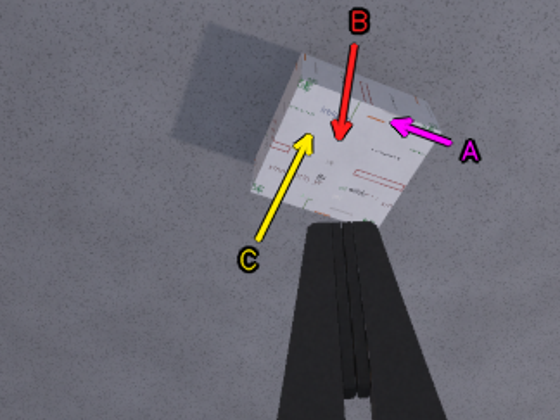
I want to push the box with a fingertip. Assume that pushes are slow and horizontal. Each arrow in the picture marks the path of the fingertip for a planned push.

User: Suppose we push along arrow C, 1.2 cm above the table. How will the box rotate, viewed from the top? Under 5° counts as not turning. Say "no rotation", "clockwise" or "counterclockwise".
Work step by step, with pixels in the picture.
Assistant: The push goes from [258, 238] to [308, 137].
In the picture, it goes mostly up.
The center of mass is at [340, 145]. Projected to the push's height, it's at [339, 141].
The push's line passes left of the center of mass.
Pushing up, left of the center of mass, turns it clockwise.
Answer: clockwise
